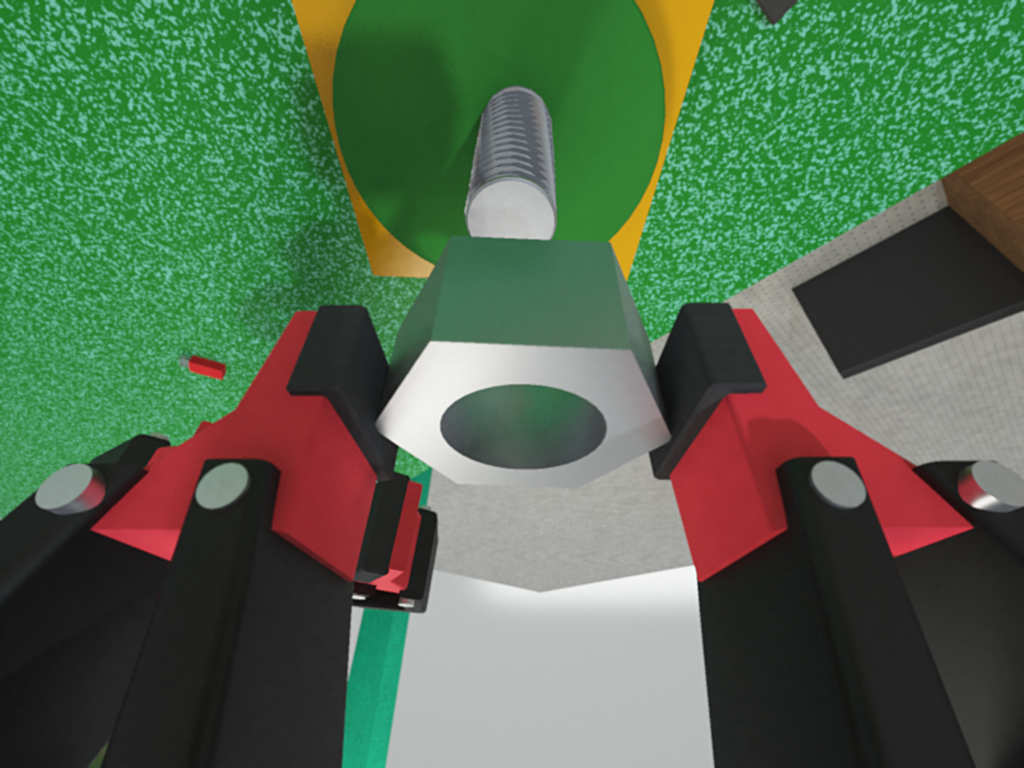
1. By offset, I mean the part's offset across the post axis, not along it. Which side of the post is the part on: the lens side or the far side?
the lens side

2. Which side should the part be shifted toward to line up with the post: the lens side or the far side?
the far side

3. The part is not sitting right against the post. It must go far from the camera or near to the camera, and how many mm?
Far from the camera, by 6.0 mm.

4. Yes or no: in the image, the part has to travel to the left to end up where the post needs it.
Yes

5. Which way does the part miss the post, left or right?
right

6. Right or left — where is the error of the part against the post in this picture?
Right
